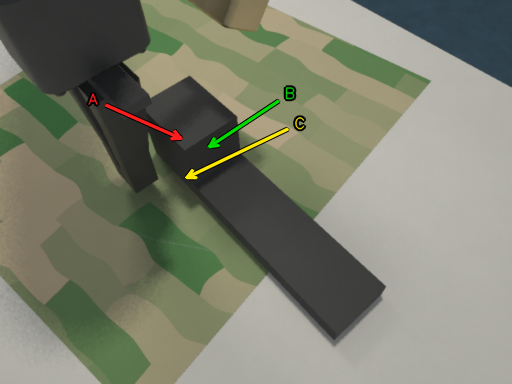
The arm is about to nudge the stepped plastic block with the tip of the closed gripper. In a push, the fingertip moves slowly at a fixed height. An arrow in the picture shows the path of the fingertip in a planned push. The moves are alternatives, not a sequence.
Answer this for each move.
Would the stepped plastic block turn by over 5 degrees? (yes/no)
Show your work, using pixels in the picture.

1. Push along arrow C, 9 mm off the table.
Center of mass: (226, 173)
Path: (287, 129) to (186, 177)
Looking along the push, its line passes 16 mm right of the center of mass.
Pushing on the right turns it counterclockwise.
Answer: yes

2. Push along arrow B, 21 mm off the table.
Center of mass: (226, 173)
Path: (277, 101) to (209, 146)
Looking along the push, its line passes 20 mm right of the center of mass.
Pushing on the right turns it counterclockwise.
Answer: yes
